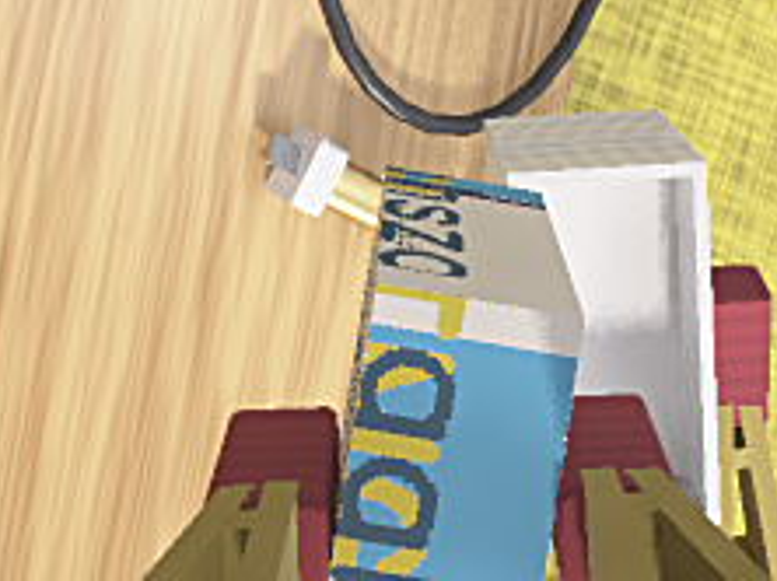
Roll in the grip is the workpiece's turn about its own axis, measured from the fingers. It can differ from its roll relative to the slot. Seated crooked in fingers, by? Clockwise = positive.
+12°
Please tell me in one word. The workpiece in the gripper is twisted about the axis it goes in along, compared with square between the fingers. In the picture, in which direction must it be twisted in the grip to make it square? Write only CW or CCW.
CCW
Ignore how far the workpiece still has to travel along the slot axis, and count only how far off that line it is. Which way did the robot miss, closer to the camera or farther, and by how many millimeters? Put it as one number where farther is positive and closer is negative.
-12 mm
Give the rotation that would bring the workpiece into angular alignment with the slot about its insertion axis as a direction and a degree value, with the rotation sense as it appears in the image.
anticlockwise 12 deg
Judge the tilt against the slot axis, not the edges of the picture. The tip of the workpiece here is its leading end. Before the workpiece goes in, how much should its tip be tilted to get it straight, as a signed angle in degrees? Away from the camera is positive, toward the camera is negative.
-4°
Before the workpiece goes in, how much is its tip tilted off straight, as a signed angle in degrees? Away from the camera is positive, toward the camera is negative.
+4°
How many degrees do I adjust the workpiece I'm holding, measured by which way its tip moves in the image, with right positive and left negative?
-3°
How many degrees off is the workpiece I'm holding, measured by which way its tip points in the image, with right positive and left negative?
3°
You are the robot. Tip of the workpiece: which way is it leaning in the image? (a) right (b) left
a
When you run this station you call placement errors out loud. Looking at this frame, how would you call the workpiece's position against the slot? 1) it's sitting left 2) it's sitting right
1
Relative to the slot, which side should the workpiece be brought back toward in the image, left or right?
Right
